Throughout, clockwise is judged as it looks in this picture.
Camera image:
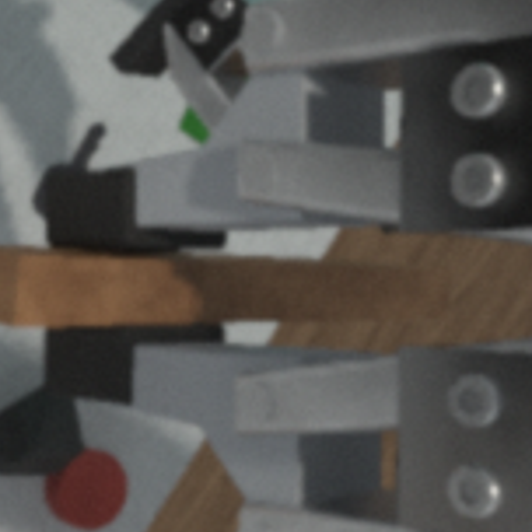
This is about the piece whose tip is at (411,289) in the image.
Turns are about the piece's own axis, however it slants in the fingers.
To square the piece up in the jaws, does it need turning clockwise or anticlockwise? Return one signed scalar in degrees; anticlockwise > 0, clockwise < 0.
6.8
